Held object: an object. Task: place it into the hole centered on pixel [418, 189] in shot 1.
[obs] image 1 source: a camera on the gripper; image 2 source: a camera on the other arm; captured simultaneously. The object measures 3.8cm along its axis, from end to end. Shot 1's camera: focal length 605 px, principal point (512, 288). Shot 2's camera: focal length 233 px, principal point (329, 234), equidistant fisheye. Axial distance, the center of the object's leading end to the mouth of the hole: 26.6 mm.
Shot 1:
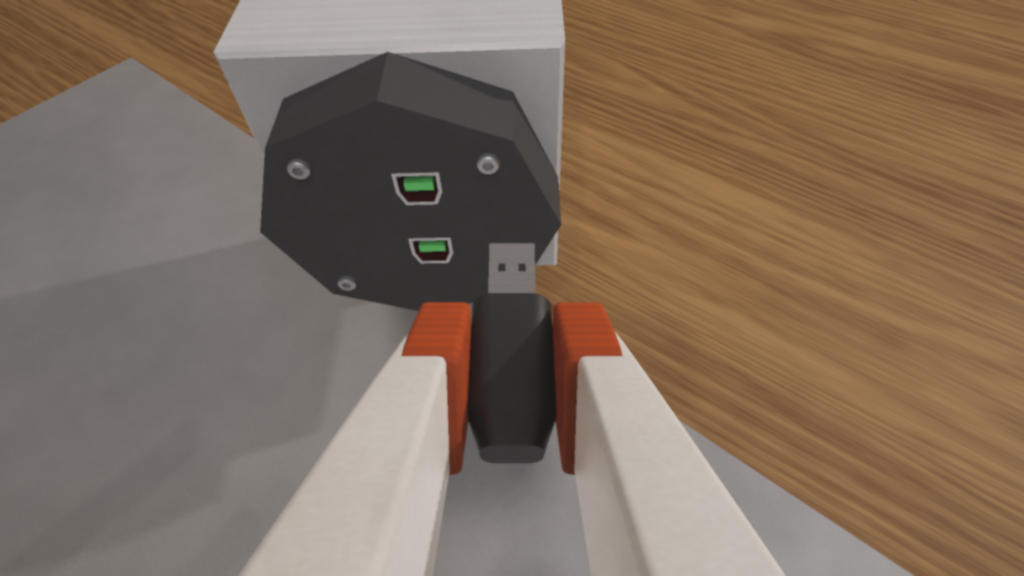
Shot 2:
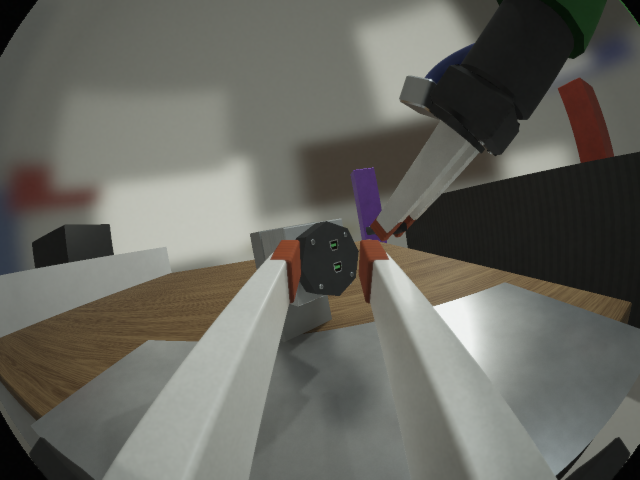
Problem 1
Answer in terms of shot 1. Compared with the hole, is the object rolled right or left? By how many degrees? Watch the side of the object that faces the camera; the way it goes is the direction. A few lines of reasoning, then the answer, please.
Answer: Across its tip, its midline runs from (490, 255) to (533, 255)
Matched to the hole, that would run from (490, 256) to (533, 255)
So it's rolled about 2° right
Answer: 2° right

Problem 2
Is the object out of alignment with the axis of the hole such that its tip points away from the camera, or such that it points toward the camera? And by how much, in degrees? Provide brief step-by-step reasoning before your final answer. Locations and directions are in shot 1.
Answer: Tip at (512, 255)
30 mm back along its center line: (512, 404)
If it were straight, that would be at (512, 404)
The difference has a component of 0.0 px toward the camera
At about 2.92 px/mm, that's 0.0 / 2.92 = 0.0 mm
Its tail end leans asin(0.0 / 30) = 0° that way
Answer: 0°

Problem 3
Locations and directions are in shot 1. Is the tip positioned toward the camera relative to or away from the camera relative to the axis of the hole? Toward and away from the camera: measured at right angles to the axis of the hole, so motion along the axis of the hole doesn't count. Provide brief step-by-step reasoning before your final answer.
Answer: Shot 1: tip at (512, 255), hole at (418, 189)
Shot 2: tip at (368, 230), hole at (334, 245)
Let g be the gap along the axis, d the offset away from shot 1's camera, and s the offset to the right in shot 1
s ≈ 19.7 mm
In shot 1 it looks 9.4 mm out along the axis: 0.7 g + 0.71 d - 0.07 s = 9.4
In shot 2 it looks -11.3 mm across the axis (down is positive): 1.0 d = -11.3
Solving: g = 26.9 mm, d = -11.3 mm
Answer: toward

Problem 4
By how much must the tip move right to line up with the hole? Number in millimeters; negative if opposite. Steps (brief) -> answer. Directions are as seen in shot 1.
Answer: Tip at (512, 255), hole at (418, 189)
Gap along the axis ≈ 26.6 mm
Pushed straight in, it lands at (512, 158)
Its miss has a component of 91.1 px right
Scale that way ≈ 4.63 px/mm
Offset = 91.1 / 4.63 = 19.7 mm
Answer: -19.7
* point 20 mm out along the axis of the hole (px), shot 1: (409, 258)
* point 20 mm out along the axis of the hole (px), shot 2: (349, 244)
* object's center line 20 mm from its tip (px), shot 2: (386, 228)
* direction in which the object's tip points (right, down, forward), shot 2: [-0.65, 0.07, 0.75]
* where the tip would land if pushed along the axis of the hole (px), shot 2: (348, 233)
